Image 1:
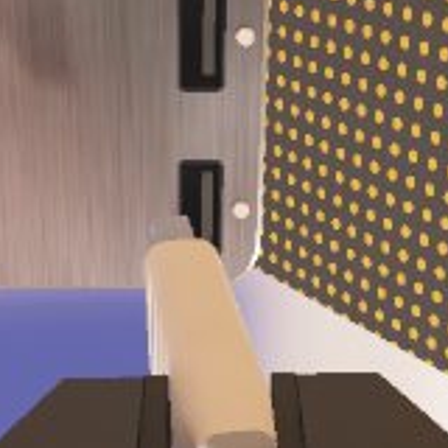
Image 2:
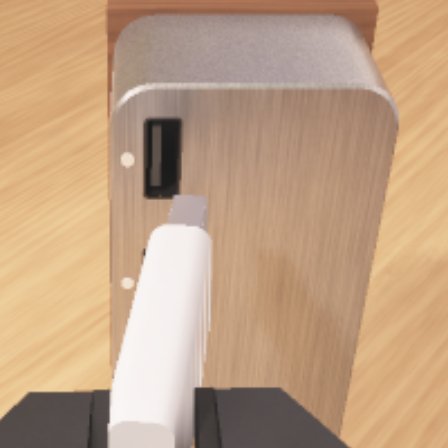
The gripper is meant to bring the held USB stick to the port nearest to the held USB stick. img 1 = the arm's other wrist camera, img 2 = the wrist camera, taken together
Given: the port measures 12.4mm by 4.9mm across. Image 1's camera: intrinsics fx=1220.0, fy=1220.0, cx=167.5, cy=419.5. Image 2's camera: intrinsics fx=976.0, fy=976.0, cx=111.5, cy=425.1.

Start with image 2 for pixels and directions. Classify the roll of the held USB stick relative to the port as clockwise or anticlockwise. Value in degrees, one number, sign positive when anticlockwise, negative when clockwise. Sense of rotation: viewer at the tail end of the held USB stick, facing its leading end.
+2
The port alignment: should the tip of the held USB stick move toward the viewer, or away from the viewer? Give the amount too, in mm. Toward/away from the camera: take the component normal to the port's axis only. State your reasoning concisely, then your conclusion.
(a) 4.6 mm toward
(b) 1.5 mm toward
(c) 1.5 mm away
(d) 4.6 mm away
Image 2: leading end at (190, 234), port at (162, 159)
Image 1: leading end at (169, 265), port at (200, 209)
Let g be the gap along the axis, d the offset away from image 2's camera, and s the offset to the right in image 2
s ≈ 3.4 mm
In image 2 it looks 10.1 mm out along the axis: 0.44 g + 0.9 d - 0.02 s = 10.1
In image 1 it looks 6.3 mm out along the axis: 0.37 g - 0.93 d + 0.07 s = 6.3
Solving: g = 20.1 mm, d = 1.5 mm
Answer: b
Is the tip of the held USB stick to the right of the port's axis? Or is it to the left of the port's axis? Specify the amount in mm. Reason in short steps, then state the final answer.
Leading end at (190, 234), port at (162, 159)
Gap along the axis ≈ 20.3 mm
Pushed straight in, it lands at (185, 166)
Its miss has a component of 22.3 px to the right
Scale that way ≈ 6.6 px/mm
Offset = 22.3 / 6.6 = 3.4 mm
Answer: Right, 3.4 mm
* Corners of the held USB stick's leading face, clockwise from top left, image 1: (147, 217), (187, 214), (190, 310), (152, 313)
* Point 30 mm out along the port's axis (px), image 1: (200, 312)
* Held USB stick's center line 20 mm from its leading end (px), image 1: (192, 346)
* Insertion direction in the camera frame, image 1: [0.02, -0.52, 0.86]
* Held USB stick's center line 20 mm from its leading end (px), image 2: (173, 317)
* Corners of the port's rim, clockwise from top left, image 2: (146, 120), (180, 120), (177, 196), (145, 196)
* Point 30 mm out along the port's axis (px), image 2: (166, 264)
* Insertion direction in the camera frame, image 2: [0.02, -0.66, 0.75]
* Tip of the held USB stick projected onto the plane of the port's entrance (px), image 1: (173, 200)
